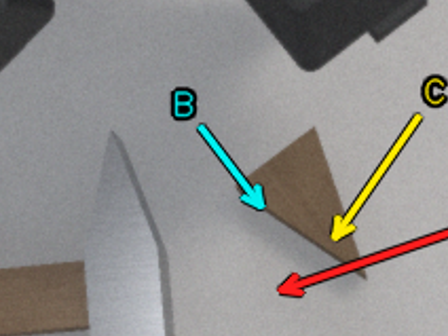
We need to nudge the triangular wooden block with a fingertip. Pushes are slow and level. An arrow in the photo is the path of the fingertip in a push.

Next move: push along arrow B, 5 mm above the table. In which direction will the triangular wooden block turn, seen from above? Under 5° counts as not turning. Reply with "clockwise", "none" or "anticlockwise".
anticlockwise
